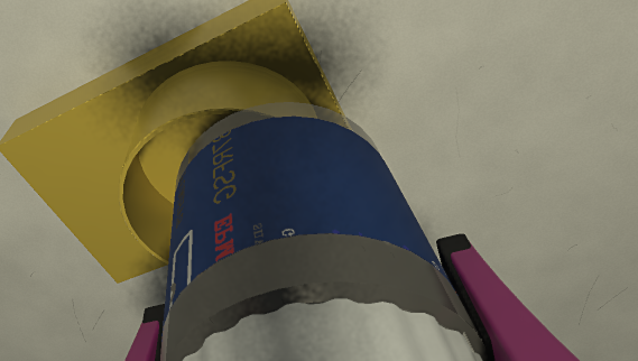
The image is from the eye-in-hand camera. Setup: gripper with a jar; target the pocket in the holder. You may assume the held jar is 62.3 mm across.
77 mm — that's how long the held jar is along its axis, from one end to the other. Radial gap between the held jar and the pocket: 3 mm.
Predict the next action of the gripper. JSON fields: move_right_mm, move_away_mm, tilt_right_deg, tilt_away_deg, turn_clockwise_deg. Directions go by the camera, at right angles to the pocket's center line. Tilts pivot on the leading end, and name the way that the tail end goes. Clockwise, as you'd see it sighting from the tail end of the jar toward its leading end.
{"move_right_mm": -16.5, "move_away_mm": 10.8, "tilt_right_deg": -2, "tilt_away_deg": 1, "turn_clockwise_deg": 0}

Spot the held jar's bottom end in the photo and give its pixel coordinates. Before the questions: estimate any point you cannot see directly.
[278, 189]

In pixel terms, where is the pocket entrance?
[226, 203]

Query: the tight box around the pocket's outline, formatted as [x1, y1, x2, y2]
[123, 114, 332, 276]

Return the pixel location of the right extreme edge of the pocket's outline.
[332, 198]

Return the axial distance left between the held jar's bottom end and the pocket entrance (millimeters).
7.3 mm

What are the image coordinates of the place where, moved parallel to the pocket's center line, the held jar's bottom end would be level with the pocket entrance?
[276, 174]

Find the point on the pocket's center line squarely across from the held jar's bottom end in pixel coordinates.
[226, 219]

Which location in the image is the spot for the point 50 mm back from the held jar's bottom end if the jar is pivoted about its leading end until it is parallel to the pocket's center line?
[299, 341]
